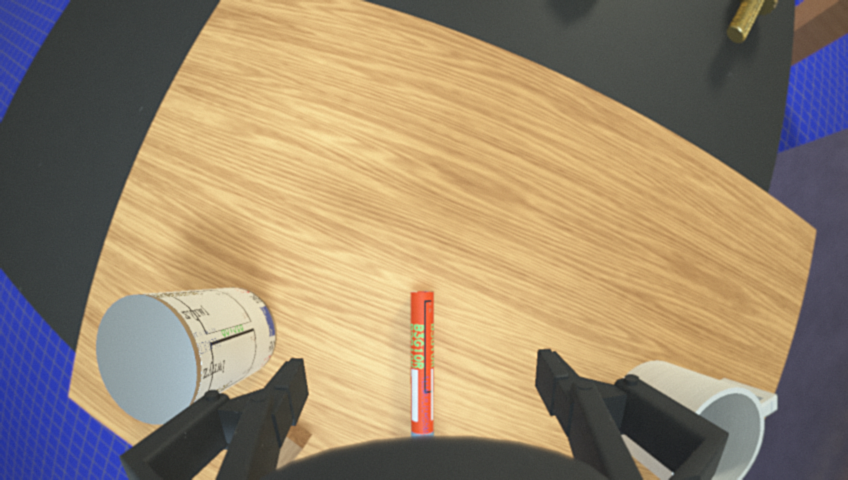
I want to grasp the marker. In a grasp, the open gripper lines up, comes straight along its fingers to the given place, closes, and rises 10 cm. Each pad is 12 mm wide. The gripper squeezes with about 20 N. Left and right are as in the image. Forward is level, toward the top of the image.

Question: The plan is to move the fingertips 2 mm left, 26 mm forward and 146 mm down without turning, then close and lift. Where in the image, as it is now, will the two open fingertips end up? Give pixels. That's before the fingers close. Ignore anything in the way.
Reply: (359, 286) and (474, 282)

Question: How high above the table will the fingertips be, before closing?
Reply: 14 mm

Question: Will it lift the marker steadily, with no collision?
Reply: No.
